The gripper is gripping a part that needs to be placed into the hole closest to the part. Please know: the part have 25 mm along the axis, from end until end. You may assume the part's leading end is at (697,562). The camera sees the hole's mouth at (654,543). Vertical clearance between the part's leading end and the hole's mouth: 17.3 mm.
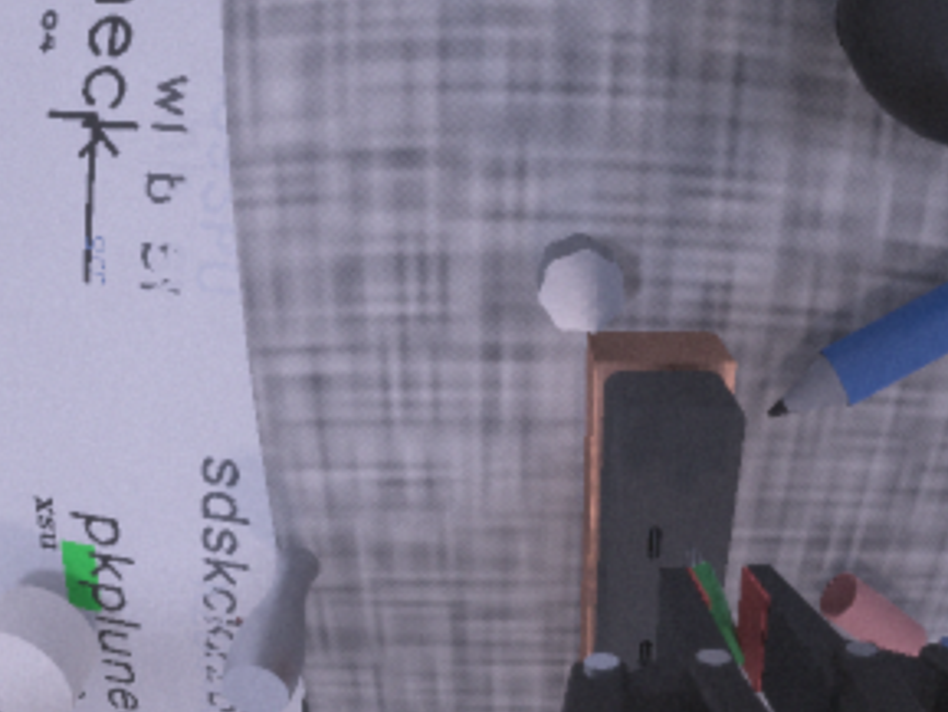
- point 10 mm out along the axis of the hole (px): (661,569)
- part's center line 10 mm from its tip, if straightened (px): (707,591)
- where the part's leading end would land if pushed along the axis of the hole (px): (682,517)
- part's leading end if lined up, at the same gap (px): (667,589)

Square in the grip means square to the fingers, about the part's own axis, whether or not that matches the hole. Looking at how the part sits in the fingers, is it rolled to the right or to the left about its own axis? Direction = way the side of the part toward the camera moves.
left

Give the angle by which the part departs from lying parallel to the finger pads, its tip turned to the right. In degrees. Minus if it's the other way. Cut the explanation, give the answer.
0

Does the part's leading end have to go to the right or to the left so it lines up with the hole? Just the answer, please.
left

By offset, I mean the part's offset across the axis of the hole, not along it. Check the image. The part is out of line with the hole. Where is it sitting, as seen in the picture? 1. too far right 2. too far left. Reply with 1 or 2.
1

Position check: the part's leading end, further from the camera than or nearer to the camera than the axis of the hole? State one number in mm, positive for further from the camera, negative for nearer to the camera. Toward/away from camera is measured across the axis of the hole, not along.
-4

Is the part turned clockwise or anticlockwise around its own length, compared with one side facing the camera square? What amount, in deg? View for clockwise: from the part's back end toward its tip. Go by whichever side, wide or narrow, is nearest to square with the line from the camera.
9° anticlockwise

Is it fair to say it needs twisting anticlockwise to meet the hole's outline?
No

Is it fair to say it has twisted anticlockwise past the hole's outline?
Yes
